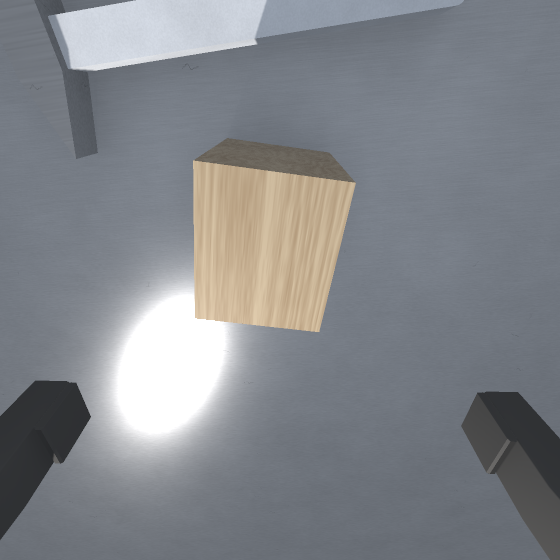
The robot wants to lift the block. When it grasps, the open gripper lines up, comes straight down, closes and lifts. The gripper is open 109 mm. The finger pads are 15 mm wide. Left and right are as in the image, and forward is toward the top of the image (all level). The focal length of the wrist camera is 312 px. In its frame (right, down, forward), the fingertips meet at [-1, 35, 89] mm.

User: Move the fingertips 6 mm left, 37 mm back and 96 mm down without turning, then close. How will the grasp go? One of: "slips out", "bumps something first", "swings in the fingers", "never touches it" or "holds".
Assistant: never touches it

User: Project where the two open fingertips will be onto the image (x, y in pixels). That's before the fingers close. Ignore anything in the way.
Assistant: [181, 309] and [359, 314]

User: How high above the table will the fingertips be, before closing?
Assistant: 45 mm
